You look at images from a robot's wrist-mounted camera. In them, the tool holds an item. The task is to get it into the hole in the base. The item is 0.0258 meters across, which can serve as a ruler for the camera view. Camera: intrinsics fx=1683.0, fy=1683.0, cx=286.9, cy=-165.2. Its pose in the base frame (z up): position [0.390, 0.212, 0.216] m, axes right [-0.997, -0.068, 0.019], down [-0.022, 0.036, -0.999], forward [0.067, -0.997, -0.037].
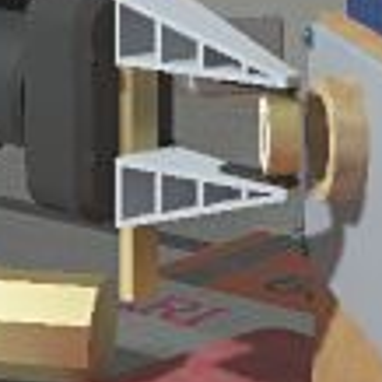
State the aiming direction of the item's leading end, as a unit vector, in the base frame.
[-0.98, -0.20, 0.02]

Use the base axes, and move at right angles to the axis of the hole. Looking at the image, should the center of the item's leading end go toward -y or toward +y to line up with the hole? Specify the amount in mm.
Can't tell exactly from this view: somewhere between 2 mm -y and 13 mm +y. A closer look or another angle would help.

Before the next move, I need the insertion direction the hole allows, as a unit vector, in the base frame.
[-0.96, -0.28, 0.00]

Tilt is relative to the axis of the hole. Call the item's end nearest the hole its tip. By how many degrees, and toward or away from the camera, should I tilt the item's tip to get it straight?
5 degrees, away from the camera.

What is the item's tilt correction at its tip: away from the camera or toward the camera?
The tip needs 5° away from the camera.

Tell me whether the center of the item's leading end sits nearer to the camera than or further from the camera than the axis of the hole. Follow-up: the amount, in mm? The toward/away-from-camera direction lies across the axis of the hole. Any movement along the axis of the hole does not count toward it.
Unclear from this view: somewhere between 1 mm further and 20 mm further. A closer look or another angle would help.
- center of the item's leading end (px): [294, 132]
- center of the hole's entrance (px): [318, 138]
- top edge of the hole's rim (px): [317, 93]
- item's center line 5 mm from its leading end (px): [278, 133]
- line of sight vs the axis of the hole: 77 deg
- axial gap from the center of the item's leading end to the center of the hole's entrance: 5 mm
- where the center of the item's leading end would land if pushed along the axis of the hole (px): [310, 132]
